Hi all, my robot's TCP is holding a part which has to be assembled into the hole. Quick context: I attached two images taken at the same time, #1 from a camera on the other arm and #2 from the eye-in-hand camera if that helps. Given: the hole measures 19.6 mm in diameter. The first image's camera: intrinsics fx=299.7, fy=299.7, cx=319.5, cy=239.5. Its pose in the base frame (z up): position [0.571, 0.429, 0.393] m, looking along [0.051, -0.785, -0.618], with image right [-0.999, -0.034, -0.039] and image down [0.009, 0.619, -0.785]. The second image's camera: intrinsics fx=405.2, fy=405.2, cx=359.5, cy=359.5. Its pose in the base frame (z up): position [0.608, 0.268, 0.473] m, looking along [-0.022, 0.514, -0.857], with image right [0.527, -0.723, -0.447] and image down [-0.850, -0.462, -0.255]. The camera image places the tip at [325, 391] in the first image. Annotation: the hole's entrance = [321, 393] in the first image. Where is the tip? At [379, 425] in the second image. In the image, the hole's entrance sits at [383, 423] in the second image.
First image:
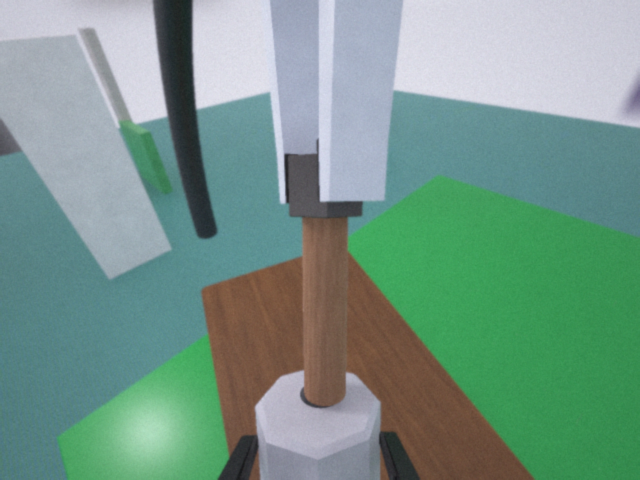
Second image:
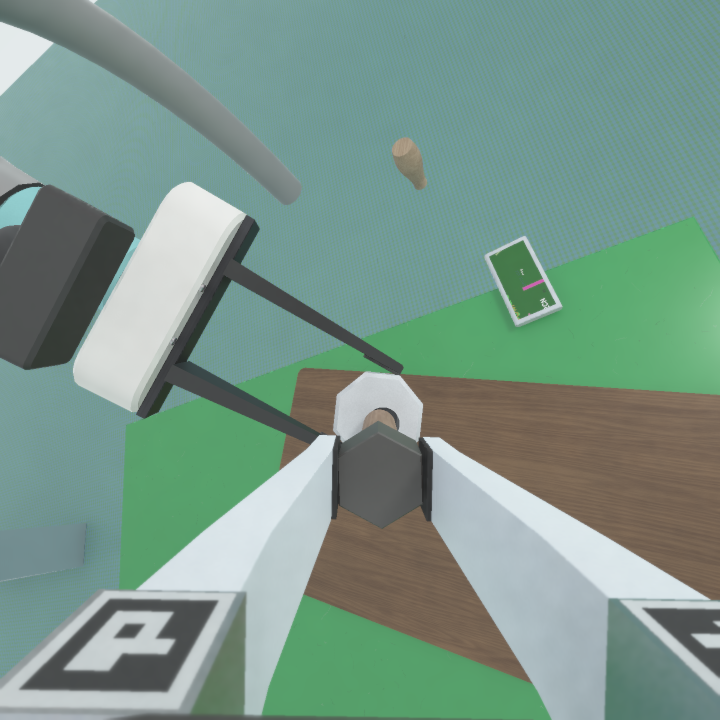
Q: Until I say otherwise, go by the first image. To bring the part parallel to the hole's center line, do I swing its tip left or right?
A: Right

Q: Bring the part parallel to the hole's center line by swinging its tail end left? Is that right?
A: Yes

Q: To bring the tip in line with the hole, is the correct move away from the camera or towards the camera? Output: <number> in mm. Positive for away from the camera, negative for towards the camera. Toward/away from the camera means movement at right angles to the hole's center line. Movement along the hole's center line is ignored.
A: 1.6

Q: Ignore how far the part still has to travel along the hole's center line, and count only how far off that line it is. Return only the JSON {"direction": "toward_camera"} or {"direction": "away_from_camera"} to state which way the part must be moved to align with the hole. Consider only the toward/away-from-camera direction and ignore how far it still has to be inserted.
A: {"direction": "away_from_camera"}
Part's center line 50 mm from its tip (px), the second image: [379, 444]
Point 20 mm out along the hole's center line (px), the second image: [383, 429]
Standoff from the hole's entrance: 1.9 mm
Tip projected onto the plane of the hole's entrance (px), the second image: [379, 425]
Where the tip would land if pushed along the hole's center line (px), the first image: [325, 395]
